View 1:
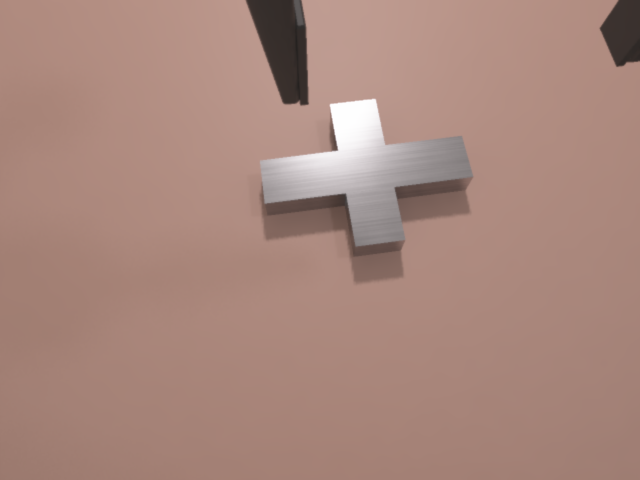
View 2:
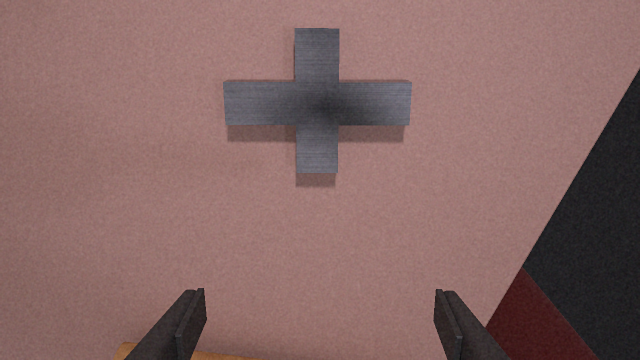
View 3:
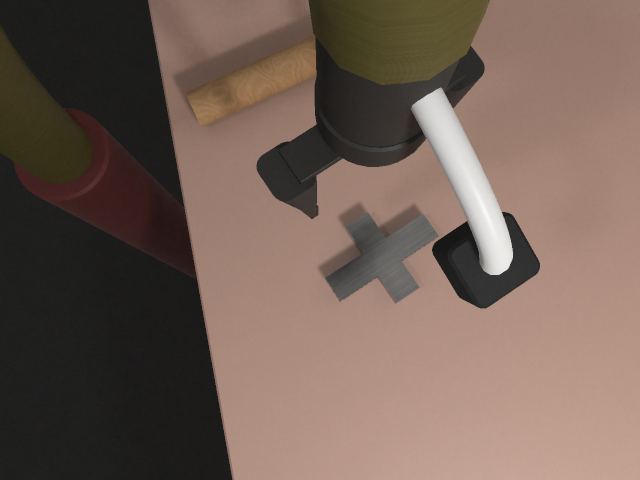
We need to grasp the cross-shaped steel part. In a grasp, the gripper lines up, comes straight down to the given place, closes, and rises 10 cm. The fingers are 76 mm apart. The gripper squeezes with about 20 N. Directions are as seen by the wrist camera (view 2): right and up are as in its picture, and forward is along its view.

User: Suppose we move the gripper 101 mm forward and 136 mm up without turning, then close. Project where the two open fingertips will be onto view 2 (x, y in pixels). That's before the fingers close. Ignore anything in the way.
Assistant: [250, 9] and [388, 8]

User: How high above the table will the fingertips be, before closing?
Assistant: 12 mm

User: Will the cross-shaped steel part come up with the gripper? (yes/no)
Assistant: no
